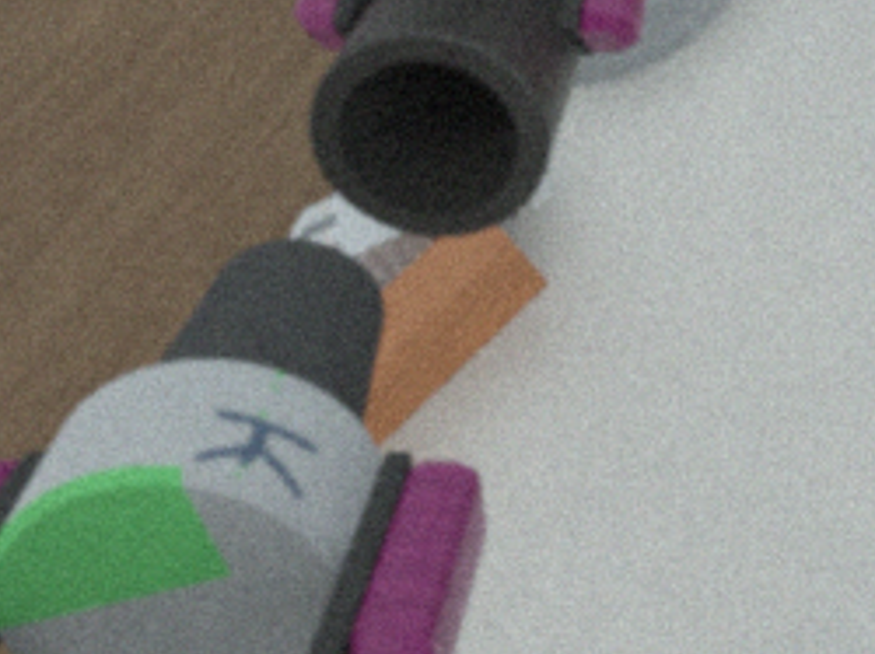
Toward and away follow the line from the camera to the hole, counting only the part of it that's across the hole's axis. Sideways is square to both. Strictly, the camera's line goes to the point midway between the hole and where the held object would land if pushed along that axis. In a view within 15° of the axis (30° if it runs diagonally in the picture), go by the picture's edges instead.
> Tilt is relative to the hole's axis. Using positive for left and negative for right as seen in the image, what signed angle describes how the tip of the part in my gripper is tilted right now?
4°
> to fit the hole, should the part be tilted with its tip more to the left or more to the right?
right
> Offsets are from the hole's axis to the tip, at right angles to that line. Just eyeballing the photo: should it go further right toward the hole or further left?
It should go further right.
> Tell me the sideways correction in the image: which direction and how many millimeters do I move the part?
Right, 4.3 mm
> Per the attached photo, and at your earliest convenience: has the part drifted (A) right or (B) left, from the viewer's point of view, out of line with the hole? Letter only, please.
B
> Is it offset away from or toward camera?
Away
